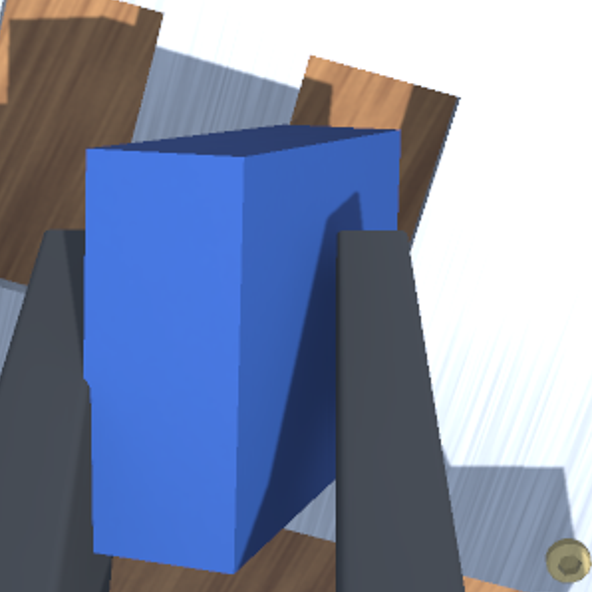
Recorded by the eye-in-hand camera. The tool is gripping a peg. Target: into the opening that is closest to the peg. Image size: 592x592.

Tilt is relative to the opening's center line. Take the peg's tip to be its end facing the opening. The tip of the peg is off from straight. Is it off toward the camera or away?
away

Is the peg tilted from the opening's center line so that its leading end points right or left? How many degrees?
right, 17 degrees

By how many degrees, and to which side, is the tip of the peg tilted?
17° to the right

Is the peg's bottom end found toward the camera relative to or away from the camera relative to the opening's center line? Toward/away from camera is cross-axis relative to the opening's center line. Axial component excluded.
away

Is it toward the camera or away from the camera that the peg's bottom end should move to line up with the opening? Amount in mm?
toward, 1.8 mm

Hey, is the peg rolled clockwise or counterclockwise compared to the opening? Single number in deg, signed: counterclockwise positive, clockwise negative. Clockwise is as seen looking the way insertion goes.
16

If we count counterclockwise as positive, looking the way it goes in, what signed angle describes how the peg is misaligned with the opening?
16°
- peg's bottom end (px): (336, 276)
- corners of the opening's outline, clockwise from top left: (309, 54), (460, 97), (366, 386), (224, 347)
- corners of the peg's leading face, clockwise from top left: (283, 124), (400, 129), (389, 428), (275, 415)
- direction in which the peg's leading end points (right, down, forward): [0.33, -0.10, 0.94]
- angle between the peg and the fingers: 47 degrees
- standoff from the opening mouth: 10.0 mm
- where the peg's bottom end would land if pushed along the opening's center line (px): (336, 243)
